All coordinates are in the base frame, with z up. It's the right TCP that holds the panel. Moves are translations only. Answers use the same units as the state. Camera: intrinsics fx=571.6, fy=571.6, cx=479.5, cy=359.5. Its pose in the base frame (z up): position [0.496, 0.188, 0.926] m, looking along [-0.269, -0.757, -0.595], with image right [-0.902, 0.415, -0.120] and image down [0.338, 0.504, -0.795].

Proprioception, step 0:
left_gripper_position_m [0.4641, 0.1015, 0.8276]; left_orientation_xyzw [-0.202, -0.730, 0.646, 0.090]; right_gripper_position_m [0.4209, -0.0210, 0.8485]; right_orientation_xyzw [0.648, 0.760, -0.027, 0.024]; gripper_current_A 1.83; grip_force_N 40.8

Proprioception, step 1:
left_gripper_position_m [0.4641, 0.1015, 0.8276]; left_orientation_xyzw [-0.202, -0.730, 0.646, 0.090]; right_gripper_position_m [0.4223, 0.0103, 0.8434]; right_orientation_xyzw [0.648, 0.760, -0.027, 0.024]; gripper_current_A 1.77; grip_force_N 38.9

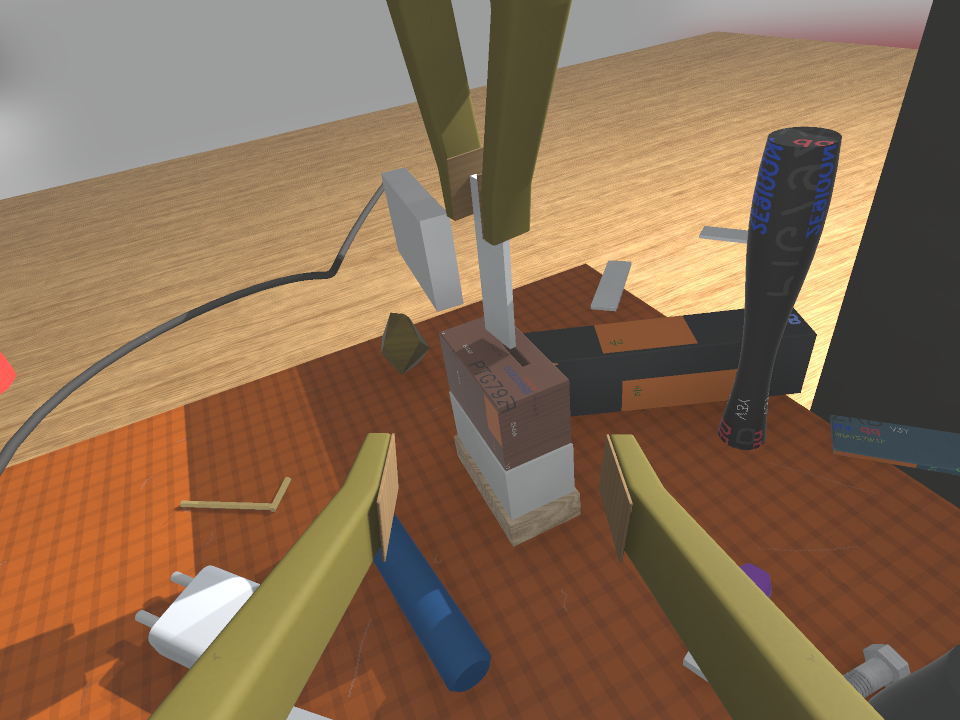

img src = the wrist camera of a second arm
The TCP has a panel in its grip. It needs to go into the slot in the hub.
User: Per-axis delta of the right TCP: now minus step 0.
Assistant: [0.0014, 0.0313, -0.0051]

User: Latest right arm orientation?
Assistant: [0.648, 0.760, -0.027, 0.024]

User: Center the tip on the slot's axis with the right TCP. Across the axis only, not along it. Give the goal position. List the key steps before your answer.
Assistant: Now at [0.4223, 0.0103, 0.8434]
Move by [-0.0018, 0.0096, 0.0000]
x: 0.4223 - 0.0018 = 0.4205
y: 0.0103 + 0.0096 = 0.0199
z: 0.8434 + 0.0000 = 0.8434
Answer: [0.4205, 0.0199, 0.8434]
